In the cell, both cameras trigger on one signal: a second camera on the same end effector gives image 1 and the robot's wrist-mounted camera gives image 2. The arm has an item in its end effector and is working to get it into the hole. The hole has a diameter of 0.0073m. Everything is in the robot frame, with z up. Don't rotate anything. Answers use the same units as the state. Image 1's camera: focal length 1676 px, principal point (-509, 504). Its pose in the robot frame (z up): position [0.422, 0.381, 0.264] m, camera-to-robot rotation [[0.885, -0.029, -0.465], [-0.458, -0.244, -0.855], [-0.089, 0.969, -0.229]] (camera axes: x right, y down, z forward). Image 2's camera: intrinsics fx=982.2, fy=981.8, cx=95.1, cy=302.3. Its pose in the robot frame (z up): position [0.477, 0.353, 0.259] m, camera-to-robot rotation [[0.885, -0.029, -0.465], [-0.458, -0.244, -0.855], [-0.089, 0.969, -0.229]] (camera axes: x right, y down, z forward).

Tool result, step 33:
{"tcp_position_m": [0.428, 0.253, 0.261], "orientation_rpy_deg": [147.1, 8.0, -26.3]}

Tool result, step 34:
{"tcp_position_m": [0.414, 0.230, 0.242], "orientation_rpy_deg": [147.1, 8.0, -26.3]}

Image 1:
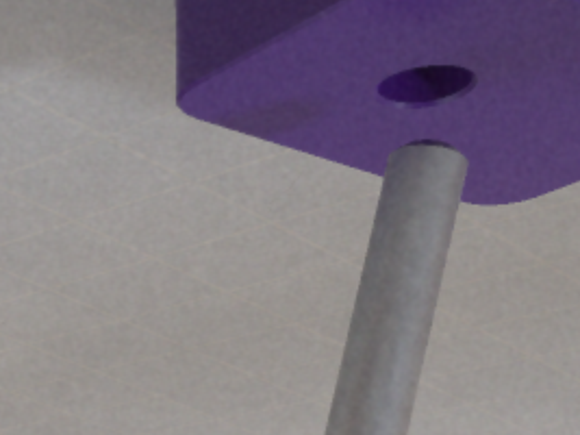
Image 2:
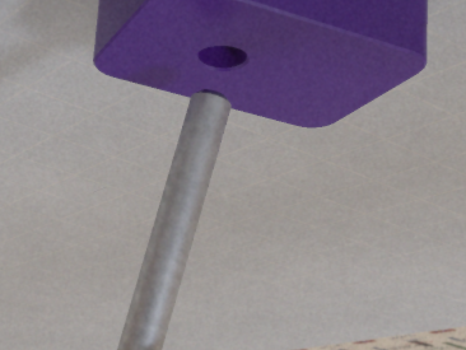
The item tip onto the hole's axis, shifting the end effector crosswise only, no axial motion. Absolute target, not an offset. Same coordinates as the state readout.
[0.414, 0.227, 0.242]
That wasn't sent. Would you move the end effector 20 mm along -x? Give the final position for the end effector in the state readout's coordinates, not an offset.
[0.394, 0.230, 0.242]
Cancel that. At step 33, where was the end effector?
[0.428, 0.253, 0.261]
